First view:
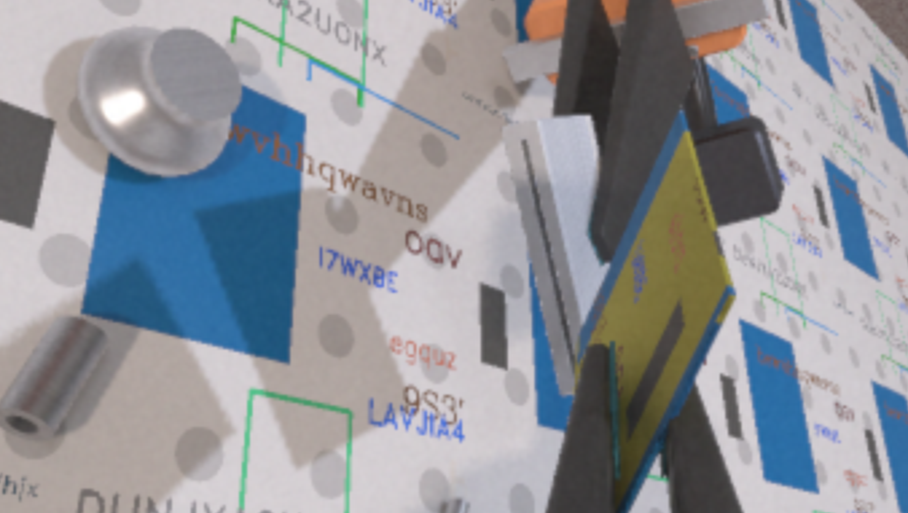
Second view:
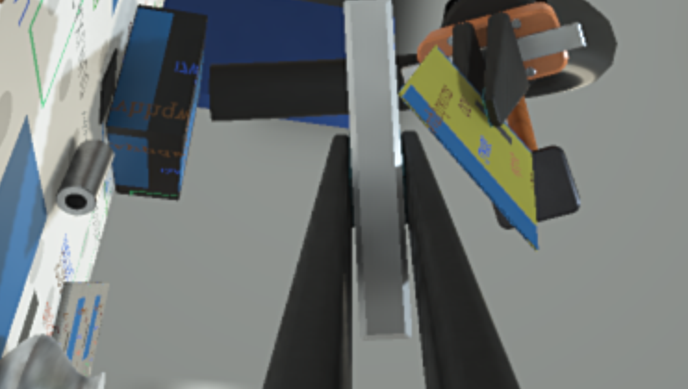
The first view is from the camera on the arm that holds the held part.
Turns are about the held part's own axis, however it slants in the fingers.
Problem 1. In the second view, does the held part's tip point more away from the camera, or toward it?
toward
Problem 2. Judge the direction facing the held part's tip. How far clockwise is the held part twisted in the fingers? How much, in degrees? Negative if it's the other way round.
-26
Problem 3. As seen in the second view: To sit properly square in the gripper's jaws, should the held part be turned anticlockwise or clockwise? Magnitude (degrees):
26° clockwise
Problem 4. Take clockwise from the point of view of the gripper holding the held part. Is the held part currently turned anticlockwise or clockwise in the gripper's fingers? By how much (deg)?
26° clockwise
